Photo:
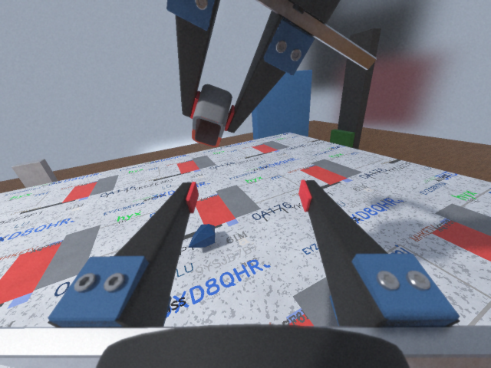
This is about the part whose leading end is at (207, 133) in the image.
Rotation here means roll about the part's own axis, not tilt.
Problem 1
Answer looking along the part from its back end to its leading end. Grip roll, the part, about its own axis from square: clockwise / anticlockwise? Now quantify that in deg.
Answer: 6° clockwise
